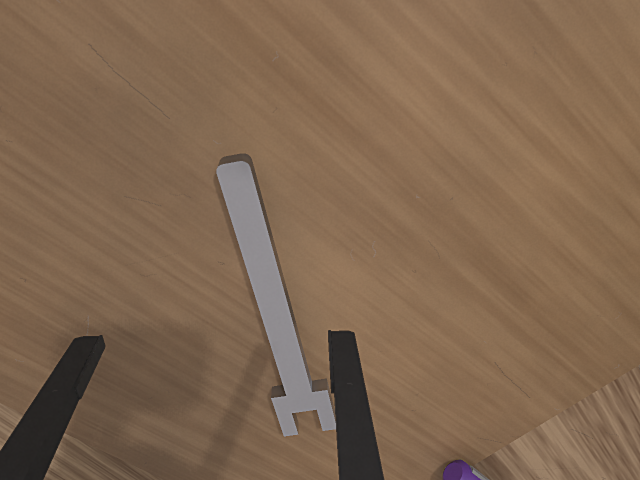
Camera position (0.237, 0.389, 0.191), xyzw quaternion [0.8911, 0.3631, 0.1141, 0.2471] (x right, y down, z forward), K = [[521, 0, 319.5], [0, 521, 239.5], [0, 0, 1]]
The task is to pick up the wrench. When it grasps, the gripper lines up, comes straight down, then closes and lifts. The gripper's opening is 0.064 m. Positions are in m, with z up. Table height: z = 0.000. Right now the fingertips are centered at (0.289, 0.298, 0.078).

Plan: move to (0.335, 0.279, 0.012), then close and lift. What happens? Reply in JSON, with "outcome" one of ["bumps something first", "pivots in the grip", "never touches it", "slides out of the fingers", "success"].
{"outcome": "never touches it"}

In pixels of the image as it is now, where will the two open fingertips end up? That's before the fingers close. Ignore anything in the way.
(220, 314) and (366, 311)

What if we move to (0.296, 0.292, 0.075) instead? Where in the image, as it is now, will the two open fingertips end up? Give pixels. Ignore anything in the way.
(115, 355) and (329, 350)

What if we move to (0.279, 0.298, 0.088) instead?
(55, 346) and (300, 340)

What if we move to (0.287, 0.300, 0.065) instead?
(115, 301) and (326, 297)

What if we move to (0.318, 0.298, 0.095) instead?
(172, 434) and (401, 429)

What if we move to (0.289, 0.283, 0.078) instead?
(75, 368) and (292, 363)

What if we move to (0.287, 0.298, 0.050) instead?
(124, 278) and (319, 274)

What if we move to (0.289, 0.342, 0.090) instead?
(190, 273) and (460, 268)

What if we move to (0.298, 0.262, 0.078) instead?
(65, 417) and (267, 412)
